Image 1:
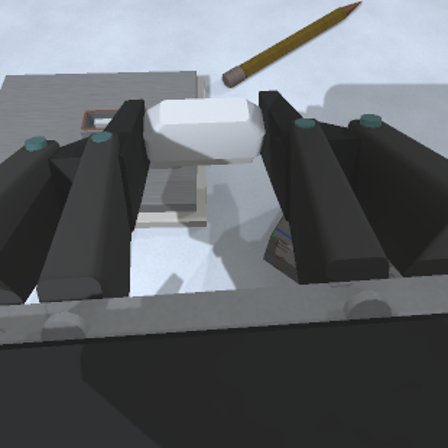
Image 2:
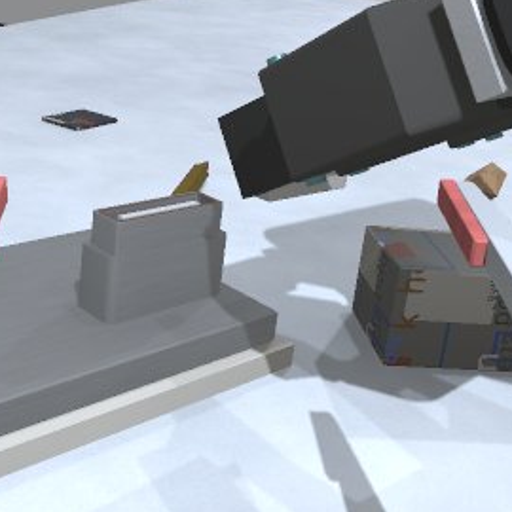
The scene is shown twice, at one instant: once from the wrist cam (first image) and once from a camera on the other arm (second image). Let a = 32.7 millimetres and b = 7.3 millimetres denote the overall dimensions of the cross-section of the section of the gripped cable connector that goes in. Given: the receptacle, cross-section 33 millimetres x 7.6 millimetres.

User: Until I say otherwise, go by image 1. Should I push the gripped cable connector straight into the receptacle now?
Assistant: No. Swing the gripped cable connector's top 2.1 deg to the left, pivoting on its lower end. Roll it 2.8 deg clockwise, as seen from its top. Move the gripped cable connector 24.0 mm to the left and 27.1 mm away from the viewer. Then guide it straight in.

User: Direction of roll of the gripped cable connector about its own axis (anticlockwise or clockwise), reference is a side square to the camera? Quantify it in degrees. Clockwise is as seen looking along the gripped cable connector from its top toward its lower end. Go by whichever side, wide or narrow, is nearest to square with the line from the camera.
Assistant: 4.3 deg anticlockwise

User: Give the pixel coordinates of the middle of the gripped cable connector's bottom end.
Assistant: [203, 156]

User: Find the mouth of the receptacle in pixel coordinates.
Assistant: [127, 119]

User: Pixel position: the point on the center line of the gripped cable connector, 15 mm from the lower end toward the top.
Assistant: [203, 131]

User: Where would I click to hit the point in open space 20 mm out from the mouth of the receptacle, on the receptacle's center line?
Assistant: [117, 85]

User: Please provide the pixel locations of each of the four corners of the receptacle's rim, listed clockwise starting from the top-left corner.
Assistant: [87, 112], [170, 110], [169, 126], [83, 128]

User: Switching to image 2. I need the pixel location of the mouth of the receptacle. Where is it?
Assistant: [160, 206]

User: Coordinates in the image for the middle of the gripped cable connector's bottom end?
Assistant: [298, 190]

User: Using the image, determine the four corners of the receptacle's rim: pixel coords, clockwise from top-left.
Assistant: [101, 211], [197, 193], [215, 201], [119, 220]

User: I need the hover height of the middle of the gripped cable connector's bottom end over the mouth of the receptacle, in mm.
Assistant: 6.8

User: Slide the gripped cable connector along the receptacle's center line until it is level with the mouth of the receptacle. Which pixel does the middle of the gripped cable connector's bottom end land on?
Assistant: [295, 214]

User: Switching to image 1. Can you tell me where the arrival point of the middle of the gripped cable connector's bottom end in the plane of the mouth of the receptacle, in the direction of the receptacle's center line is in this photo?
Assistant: [203, 166]
